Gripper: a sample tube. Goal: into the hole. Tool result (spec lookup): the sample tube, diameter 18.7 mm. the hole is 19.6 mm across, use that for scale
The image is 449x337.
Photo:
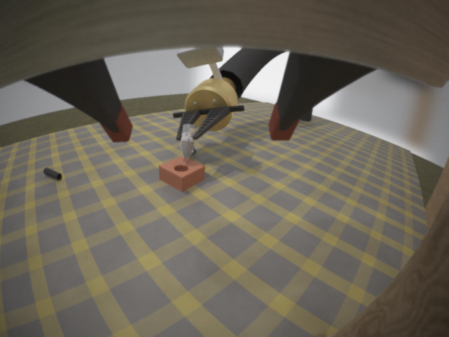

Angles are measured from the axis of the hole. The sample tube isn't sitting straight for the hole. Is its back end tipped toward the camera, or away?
Away
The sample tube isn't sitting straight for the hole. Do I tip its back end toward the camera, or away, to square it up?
Toward
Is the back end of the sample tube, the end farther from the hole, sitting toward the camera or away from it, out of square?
Away from it
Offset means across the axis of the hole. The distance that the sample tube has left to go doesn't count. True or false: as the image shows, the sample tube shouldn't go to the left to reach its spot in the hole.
False
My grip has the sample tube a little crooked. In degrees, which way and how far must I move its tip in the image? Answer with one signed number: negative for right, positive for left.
-7°
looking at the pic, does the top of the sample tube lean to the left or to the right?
right
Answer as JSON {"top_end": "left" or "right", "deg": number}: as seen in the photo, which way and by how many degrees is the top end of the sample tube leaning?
{"top_end": "right", "deg": 7}
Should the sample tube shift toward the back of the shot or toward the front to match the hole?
Toward the front
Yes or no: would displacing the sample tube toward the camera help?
Yes
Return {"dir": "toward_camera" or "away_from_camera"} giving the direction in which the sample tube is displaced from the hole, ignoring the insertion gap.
{"dir": "away_from_camera"}
